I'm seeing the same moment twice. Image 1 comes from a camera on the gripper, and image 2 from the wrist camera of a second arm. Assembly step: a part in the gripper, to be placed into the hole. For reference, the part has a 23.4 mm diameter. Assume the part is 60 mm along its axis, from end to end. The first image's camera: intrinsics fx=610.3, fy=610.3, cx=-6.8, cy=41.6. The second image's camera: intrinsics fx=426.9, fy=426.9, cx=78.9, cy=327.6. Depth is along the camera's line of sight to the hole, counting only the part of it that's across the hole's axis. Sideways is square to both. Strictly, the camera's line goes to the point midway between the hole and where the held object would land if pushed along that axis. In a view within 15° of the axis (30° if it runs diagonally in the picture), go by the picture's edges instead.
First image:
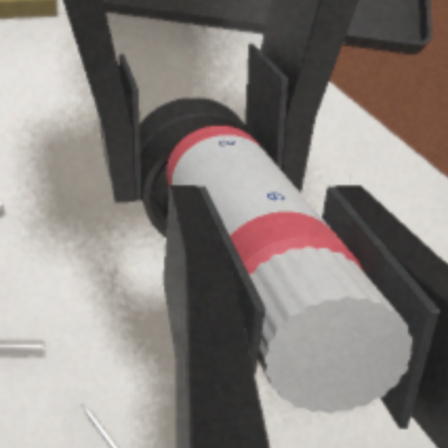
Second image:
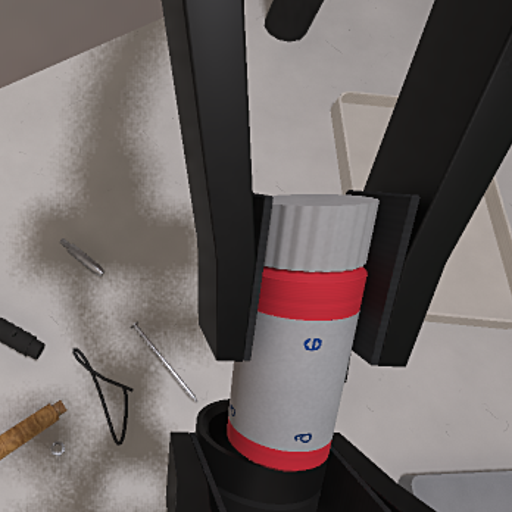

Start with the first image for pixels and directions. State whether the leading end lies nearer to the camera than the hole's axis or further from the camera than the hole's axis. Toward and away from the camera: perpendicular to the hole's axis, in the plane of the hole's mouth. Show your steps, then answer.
The first image: leading end at (212, 165), hole at (210, 194)
The second image: leading end at (274, 445), hole at (259, 428)
Let g be the gap along the axis, d the offset away from the first image's camera, and s the offset to the right in the first image
s ≈ 3.6 mm
In the first image it looks -6.2 mm out along the axis: 0.6 g + 0.8 d - 0.01 s = -6.2
In the second image it looks -3.2 mm out along the axis: 0.86 g + 0.34 d - 0.38 s = -3.2
Solving: g = 1.3 mm, d = -8.7 mm
Answer: nearer
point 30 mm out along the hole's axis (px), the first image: (251, 277)
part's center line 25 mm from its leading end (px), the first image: (251, 224)
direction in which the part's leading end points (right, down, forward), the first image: [0.02, -0.30, 0.95]
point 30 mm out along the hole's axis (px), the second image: (276, 326)
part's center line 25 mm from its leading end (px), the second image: (288, 356)
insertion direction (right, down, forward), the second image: [0.01, 0.94, 0.34]
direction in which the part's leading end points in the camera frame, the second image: [0.04, 0.93, 0.38]
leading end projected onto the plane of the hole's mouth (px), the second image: (274, 449)
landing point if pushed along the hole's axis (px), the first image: (210, 162)
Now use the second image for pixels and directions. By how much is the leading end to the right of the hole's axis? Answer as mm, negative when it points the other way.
+4.1
